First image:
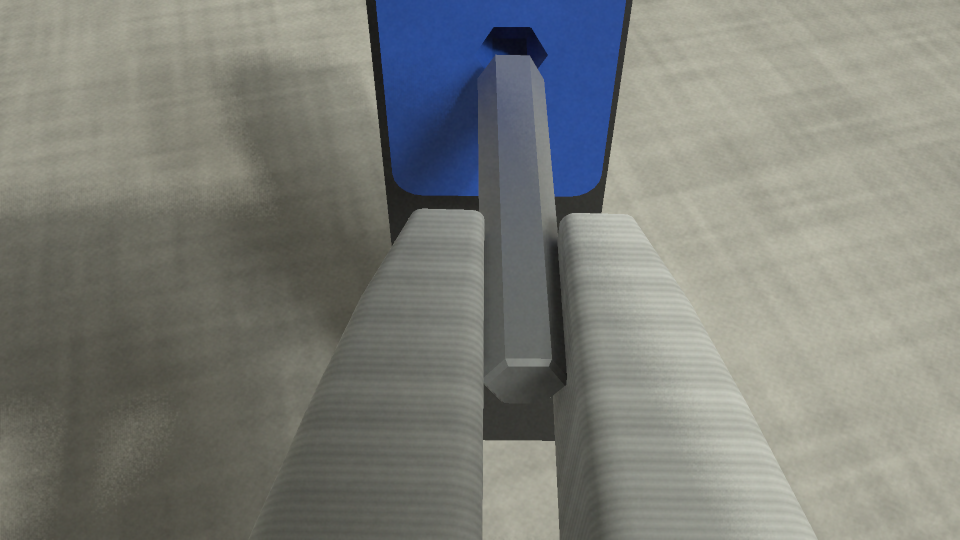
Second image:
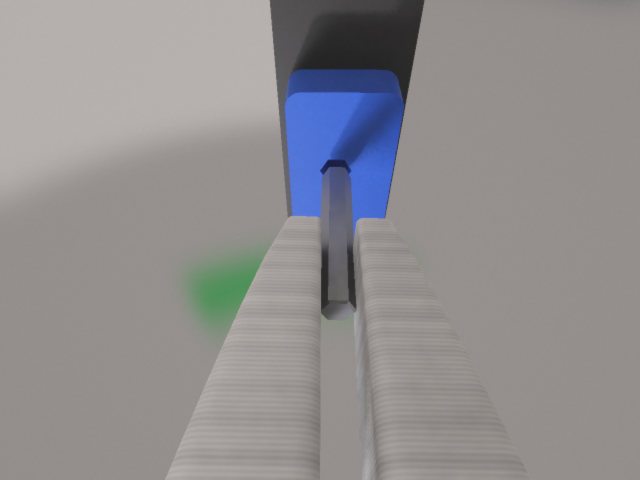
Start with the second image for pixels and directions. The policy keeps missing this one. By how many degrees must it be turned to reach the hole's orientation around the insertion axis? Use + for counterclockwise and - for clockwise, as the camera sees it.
2°

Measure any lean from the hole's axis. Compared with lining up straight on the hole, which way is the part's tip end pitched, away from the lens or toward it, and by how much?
Away from the lens, 2°
